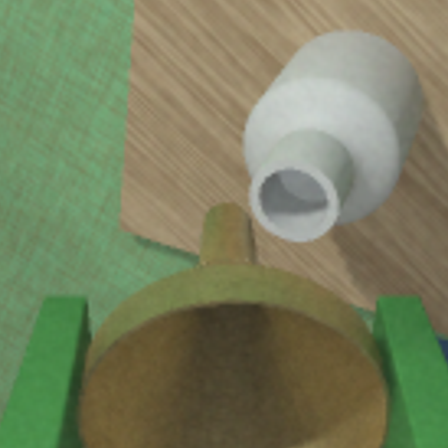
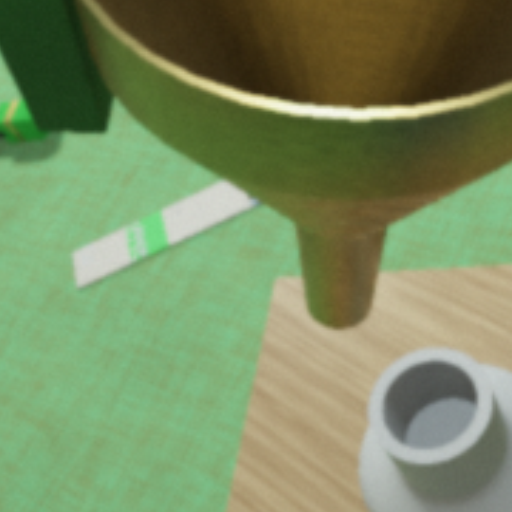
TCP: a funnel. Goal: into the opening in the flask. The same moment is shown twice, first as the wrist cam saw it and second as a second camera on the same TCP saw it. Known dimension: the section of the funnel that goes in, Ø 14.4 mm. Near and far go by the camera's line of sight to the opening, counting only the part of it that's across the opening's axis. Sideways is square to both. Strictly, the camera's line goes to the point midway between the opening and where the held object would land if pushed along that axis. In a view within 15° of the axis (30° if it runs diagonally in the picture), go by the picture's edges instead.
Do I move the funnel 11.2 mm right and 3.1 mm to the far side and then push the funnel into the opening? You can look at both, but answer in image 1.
No. Tilt the funnel's back end 18 deg left and 9 deg to the far side, pivoting on its tip. Then make that move, and guide it straight in.
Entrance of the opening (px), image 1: (293, 201)
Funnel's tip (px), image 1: (227, 223)
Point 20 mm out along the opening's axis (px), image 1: (271, 239)
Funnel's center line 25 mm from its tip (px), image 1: (229, 283)
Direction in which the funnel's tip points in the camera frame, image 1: [0.00, -0.62, 0.79]
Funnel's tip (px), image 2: (339, 300)
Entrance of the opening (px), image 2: (429, 403)
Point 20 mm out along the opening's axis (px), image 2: (402, 355)
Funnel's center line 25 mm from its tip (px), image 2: (342, 204)
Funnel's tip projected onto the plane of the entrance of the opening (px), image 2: (385, 375)
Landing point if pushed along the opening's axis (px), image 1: (262, 170)

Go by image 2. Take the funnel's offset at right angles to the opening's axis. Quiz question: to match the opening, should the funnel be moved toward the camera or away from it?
Toward it

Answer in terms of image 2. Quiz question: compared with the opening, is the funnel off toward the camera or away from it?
Away from it
